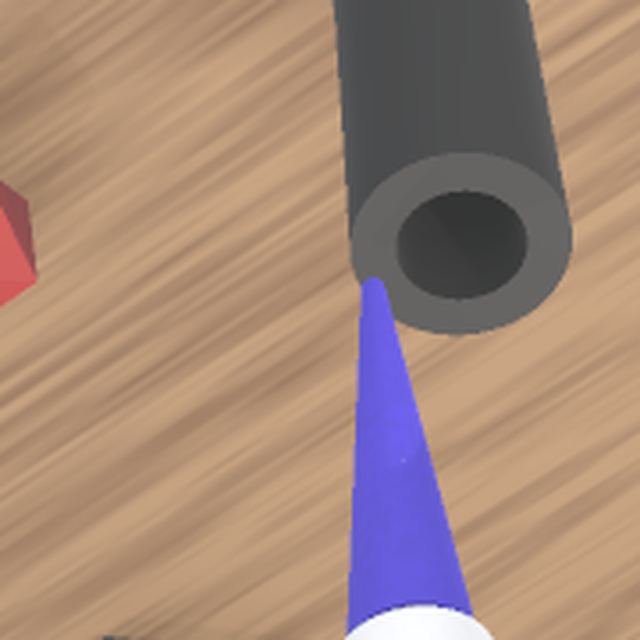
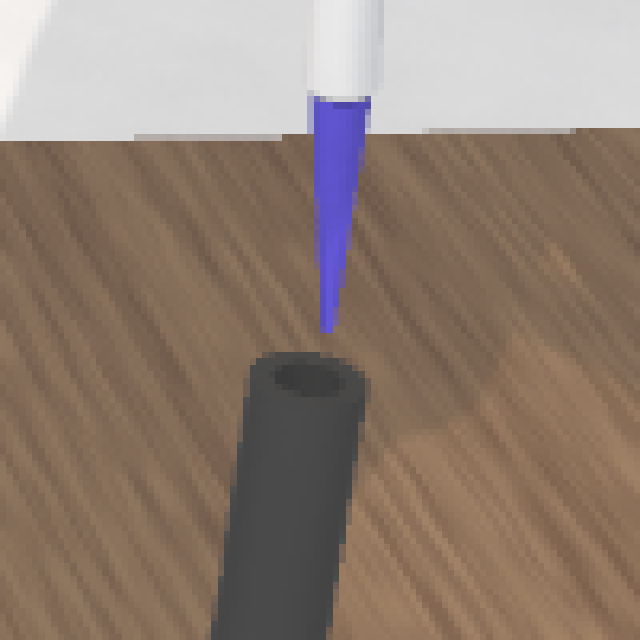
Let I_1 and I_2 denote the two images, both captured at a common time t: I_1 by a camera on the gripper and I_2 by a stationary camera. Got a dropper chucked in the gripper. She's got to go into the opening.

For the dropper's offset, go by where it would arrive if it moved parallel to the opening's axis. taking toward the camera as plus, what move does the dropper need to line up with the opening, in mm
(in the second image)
+5.4 mm
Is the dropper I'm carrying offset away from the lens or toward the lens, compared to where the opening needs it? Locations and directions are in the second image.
It's offset away from the lens.
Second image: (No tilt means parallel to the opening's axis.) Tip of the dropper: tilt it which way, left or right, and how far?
5° to the left
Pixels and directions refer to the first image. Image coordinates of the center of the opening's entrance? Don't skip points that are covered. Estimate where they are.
(462, 246)
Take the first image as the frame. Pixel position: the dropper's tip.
(372, 286)
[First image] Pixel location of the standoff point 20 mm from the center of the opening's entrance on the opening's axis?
(488, 453)
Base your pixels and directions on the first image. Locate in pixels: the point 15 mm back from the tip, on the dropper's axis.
(392, 462)
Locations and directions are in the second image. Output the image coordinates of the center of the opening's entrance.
(308, 379)
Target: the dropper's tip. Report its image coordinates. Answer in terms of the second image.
(327, 330)
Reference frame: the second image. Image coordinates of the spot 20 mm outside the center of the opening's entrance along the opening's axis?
(333, 216)
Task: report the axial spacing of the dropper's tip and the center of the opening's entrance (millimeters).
3.6
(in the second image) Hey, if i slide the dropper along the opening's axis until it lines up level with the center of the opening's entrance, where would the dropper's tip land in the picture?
(323, 359)
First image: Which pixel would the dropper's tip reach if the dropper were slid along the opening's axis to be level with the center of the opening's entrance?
(370, 252)
